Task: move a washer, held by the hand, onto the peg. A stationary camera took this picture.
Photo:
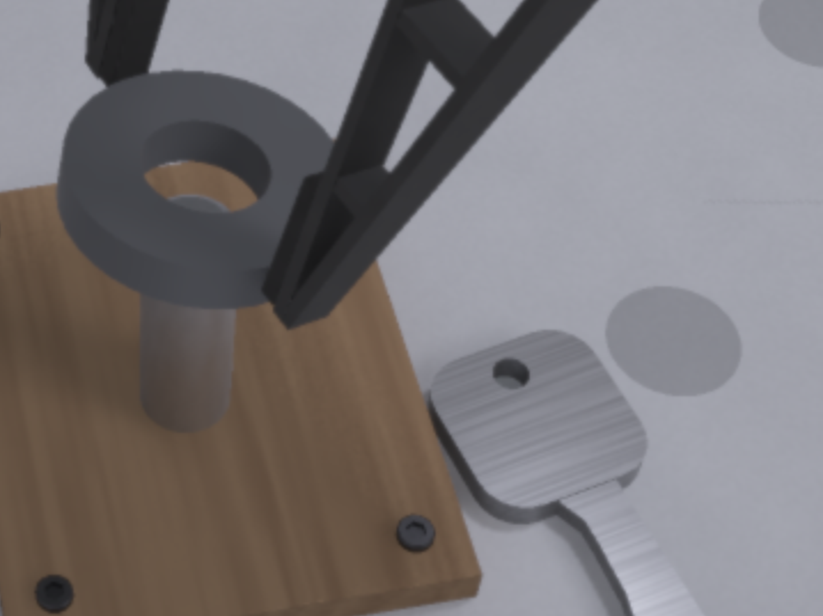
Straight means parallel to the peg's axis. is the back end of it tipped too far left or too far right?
right
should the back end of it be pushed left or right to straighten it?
left
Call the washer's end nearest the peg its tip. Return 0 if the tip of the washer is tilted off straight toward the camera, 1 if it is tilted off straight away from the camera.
0
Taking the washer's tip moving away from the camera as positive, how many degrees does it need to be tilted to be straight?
9°
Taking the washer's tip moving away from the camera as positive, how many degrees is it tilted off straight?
-9°
